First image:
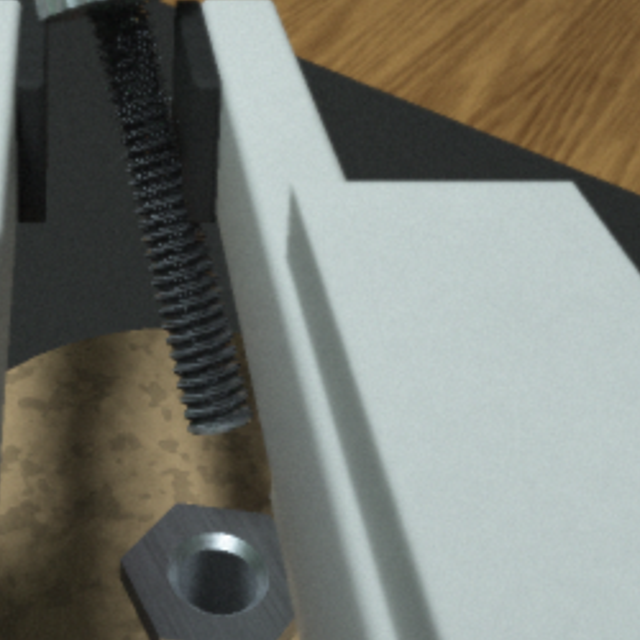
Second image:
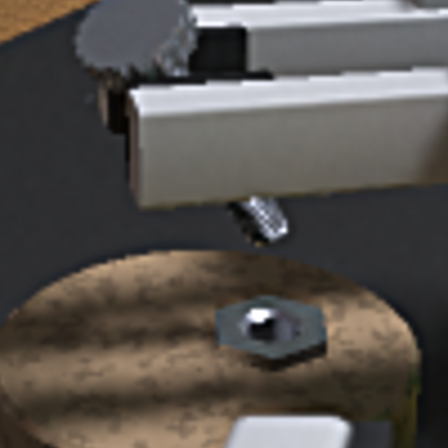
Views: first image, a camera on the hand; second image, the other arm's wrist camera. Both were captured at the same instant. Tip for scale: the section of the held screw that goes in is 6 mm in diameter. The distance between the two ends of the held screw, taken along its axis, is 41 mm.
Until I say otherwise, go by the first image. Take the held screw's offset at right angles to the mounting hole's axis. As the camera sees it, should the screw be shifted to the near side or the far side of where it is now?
the near side
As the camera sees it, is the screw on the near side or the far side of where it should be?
the far side
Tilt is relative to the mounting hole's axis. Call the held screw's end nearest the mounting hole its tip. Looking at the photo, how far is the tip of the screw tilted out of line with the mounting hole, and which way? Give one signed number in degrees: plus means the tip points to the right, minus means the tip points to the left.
18°
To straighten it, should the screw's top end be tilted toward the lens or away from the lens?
Toward the lens, 27 degrees.
